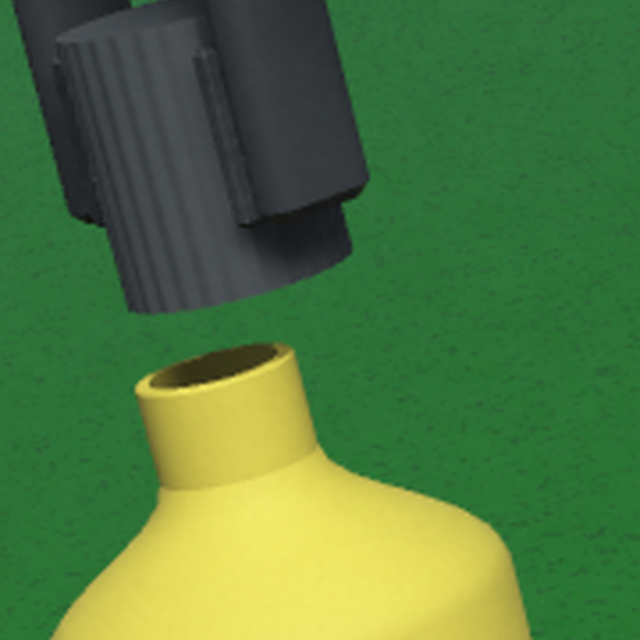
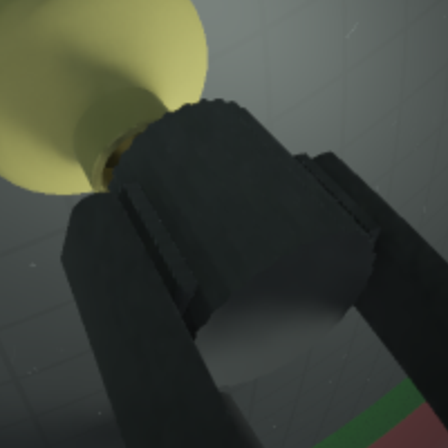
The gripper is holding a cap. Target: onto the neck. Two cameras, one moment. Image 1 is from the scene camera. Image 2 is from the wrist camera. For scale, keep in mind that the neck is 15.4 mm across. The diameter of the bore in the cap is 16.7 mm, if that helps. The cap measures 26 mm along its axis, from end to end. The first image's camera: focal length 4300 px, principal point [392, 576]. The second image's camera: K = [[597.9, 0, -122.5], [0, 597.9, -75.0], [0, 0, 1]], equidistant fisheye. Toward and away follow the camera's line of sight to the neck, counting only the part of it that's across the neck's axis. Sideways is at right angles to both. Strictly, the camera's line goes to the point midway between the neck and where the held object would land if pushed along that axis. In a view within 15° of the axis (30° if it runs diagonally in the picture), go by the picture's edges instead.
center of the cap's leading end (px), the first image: [240, 278]
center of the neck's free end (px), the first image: [213, 367]
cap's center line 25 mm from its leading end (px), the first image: [171, 19]
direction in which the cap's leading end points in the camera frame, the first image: [0.25, 0.94, 0.25]
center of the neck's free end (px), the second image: [143, 167]
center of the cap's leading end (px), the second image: [187, 173]
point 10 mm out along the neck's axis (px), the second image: [172, 211]
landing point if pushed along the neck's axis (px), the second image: [164, 142]
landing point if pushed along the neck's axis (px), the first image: [260, 354]
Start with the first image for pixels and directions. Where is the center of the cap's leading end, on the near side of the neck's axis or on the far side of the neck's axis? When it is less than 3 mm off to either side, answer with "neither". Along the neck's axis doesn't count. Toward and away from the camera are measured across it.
neither
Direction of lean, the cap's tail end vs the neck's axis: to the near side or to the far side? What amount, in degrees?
far side, 0.6 degrees
